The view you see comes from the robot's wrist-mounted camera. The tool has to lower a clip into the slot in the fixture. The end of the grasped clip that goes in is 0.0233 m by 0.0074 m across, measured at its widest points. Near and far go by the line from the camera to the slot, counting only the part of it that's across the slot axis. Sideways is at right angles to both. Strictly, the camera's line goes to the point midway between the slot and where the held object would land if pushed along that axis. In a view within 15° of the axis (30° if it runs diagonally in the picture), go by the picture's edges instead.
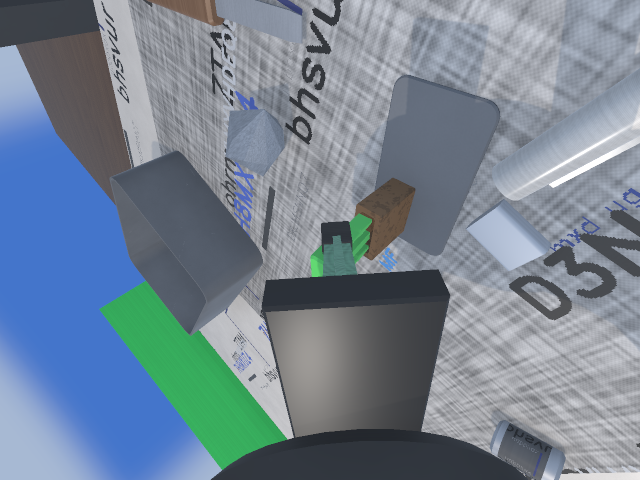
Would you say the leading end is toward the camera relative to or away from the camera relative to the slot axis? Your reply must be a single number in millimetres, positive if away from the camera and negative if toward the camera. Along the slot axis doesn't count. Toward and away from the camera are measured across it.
-2
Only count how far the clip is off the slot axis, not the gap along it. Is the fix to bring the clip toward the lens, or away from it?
Away from the lens, 2 mm.
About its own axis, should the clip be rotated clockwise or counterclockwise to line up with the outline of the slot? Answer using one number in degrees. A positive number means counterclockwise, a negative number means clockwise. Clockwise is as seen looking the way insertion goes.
-0.8
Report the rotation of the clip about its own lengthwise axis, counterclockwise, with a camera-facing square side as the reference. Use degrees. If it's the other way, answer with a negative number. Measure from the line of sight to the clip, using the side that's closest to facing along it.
24.2
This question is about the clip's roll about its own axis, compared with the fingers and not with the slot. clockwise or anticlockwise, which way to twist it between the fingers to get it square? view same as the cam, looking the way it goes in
anticlockwise
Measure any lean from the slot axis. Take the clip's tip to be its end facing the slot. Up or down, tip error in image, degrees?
Up 6.1°
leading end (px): (363, 231)
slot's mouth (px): (364, 233)
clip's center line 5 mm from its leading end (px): (358, 237)
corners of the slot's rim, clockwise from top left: (360, 211), (375, 219), (368, 254), (355, 246)
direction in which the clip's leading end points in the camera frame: [0.61, -0.60, 0.52]
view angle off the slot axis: 50.6°
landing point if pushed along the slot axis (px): (365, 230)
